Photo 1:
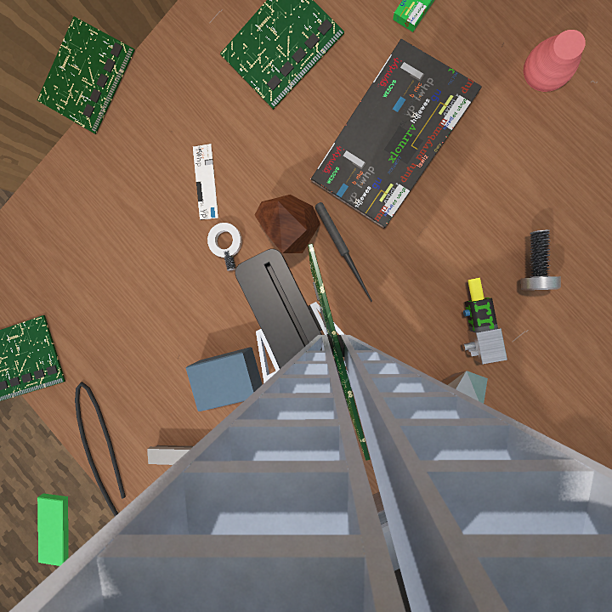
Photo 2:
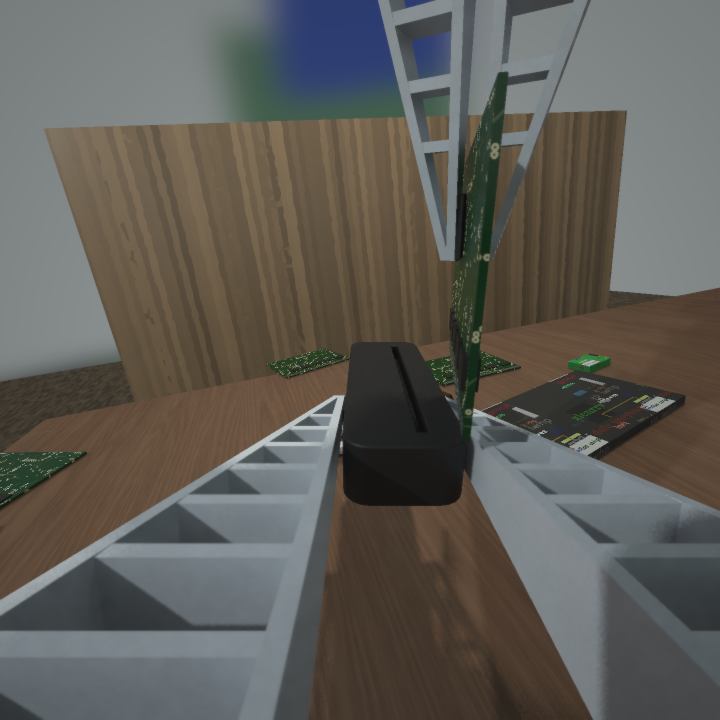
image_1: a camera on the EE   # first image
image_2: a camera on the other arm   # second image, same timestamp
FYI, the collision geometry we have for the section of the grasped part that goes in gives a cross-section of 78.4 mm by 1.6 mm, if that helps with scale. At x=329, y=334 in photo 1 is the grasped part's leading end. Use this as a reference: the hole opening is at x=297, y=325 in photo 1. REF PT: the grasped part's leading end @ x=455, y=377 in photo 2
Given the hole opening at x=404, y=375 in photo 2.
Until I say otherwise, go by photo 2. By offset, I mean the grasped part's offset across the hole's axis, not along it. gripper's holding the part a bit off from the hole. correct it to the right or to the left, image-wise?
to the left

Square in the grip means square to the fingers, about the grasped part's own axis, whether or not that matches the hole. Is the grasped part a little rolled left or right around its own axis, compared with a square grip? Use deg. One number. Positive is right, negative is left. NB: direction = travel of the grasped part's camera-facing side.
+14

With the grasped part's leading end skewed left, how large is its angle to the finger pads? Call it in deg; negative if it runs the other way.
-1

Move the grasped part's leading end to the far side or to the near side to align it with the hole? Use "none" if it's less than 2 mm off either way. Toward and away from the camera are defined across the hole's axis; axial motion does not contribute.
far side

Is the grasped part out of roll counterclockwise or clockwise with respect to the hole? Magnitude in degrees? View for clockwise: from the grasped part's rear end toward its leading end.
clockwise, 11 deg

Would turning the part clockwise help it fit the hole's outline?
No.
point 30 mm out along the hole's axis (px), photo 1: x=293, y=328
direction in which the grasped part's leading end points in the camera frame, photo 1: [0.02, 0.00, 1.00]
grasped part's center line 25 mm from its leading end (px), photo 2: x=462, y=297
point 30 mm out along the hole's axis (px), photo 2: x=407, y=288
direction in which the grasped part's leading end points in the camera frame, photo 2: [0.00, 0.95, 0.30]
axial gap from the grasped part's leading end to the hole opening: 4.0 mm
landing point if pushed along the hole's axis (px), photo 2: x=454, y=389
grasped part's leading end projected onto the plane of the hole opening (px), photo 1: x=329, y=334
